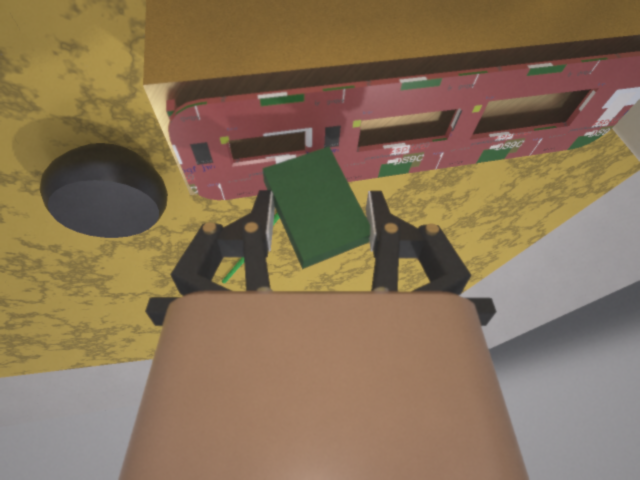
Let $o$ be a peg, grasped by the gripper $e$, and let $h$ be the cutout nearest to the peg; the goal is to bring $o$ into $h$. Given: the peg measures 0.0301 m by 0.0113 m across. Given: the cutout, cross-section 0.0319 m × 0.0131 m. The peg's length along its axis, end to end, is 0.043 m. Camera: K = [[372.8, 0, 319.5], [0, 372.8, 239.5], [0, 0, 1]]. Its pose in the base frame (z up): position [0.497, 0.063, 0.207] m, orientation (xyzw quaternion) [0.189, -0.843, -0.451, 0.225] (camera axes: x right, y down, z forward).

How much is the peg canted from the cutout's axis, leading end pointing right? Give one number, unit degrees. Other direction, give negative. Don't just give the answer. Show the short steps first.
Leading end at [296, 164]
30 mm back along its center line: [324, 224]
If it were straight, that would be at [309, 221]
The difference has a component of 14.8 px right
At about 2.51 px/mm, that's 14.8 / 2.51 = 5.9 mm
Its tail end leans asin(5.9 / 30) = 11° that way, so its leading end points left
=> -11

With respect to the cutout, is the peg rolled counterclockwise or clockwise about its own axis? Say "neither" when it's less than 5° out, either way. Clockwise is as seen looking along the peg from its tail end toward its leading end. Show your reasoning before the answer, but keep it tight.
Across its leading end, its midline runs from [263, 175] to [327, 153]
Matched to the cutout, that would run from [263, 175] to [327, 153]
So it's rolled about 0°
=> neither

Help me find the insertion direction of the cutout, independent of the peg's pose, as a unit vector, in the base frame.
[0.00, 0.00, -1.00]

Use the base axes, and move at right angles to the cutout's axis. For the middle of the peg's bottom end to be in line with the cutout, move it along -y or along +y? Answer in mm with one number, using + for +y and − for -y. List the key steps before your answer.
Move right ≈ -9.8 mm, along [-0.81, -0.59, 0.00]
Move to the far side ≈ -6.0 mm, along [-0.59, 0.81, 0.00]
y: -9.8 × -0.59 + -6.0 × 0.81 = 0.9 mm
=> 0.9

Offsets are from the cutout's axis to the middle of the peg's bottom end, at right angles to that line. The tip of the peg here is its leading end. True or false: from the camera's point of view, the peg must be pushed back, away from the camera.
False

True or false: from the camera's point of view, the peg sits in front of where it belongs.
False

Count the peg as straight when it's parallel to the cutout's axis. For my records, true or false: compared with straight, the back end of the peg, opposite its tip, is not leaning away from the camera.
False

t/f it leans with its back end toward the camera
false

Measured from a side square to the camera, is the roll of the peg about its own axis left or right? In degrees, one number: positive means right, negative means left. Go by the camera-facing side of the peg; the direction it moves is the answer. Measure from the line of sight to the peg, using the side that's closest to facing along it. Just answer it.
15

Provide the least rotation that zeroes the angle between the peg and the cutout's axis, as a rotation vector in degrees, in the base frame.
[3, 16, 0]

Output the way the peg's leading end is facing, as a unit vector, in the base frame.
[0.28, -0.05, -0.96]
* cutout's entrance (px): [269, 148]
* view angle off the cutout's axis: 46°
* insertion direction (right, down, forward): [-0.21, -0.85, 0.49]
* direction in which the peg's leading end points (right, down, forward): [-0.41, -0.87, 0.29]
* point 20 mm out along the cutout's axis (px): [276, 185]
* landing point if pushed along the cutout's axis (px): [293, 154]
